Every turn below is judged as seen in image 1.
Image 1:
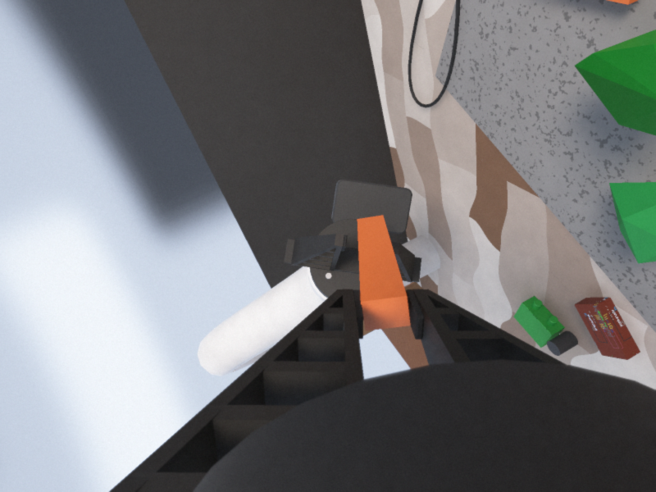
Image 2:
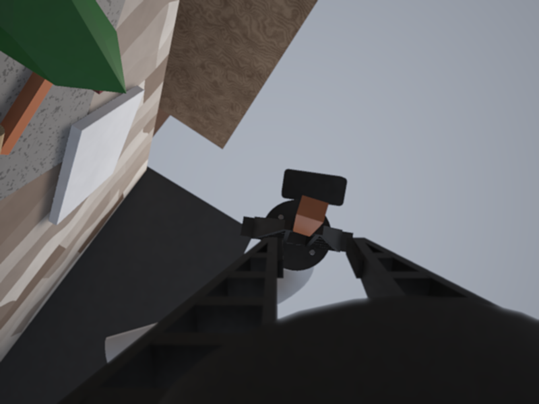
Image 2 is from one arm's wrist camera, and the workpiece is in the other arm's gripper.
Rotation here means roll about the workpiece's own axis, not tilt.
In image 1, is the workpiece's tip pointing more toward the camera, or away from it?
Away

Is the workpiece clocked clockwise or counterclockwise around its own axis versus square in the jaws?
Counterclockwise
